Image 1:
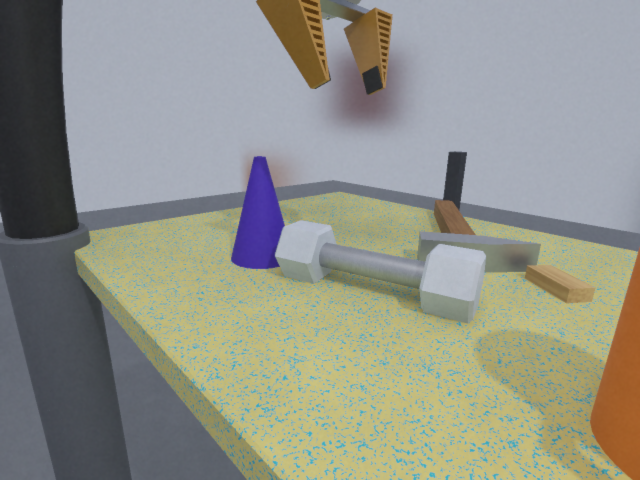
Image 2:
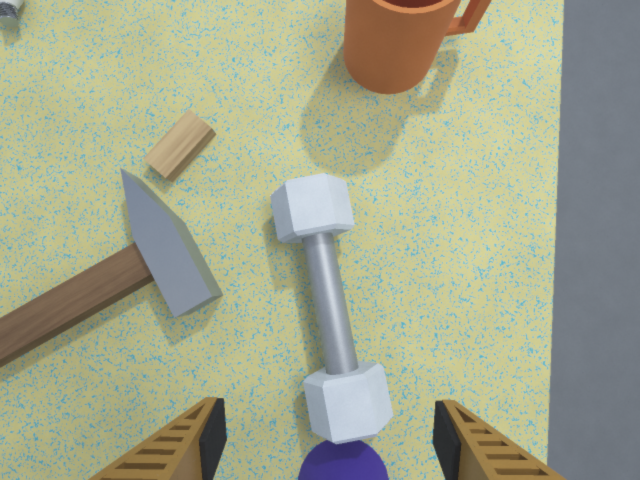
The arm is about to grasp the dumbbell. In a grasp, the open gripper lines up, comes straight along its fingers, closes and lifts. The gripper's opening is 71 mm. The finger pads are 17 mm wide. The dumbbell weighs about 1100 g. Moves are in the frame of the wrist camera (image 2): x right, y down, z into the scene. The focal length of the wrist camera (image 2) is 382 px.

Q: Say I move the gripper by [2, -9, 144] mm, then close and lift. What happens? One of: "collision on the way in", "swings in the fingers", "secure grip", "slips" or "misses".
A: slips

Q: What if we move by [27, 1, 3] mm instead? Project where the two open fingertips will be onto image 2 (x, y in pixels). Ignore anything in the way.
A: [304, 418] and [508, 421]

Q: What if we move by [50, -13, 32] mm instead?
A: [360, 352] and [527, 353]

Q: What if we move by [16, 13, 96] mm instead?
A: [293, 364] and [412, 365]

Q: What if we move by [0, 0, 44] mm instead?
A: [249, 374] and [404, 375]
